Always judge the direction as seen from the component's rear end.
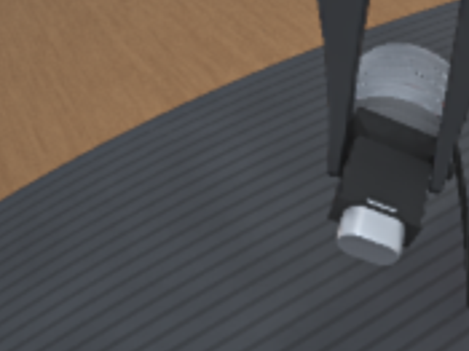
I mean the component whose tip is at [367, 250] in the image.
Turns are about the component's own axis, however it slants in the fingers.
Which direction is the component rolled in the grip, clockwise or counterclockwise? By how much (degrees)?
18° counterclockwise

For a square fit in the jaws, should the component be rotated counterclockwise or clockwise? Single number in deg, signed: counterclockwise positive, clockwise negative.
-18
